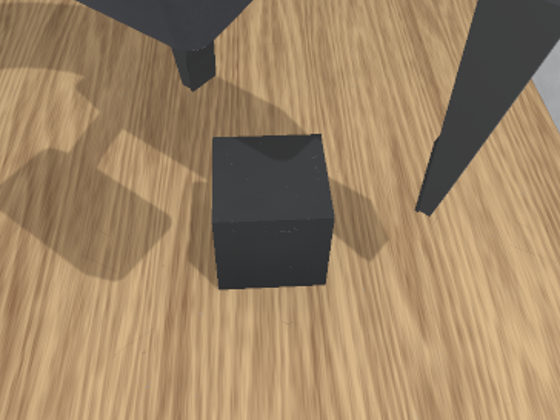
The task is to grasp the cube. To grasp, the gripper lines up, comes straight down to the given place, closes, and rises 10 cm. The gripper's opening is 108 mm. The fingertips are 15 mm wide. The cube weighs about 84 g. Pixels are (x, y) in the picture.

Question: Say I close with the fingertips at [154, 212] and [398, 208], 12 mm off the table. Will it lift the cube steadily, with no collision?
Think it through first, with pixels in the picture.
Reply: Way in: clear.
The fingers overlap it by 33 mm from their tips.
Width at the pads: 44 mm
Once gripped, the pads press on it head-on.
Weight: about 84 g
Center of mass: [269, 212], 9 mm horizontally from the middle of where it's gripped
The pads can hold that.
Answer: Yes
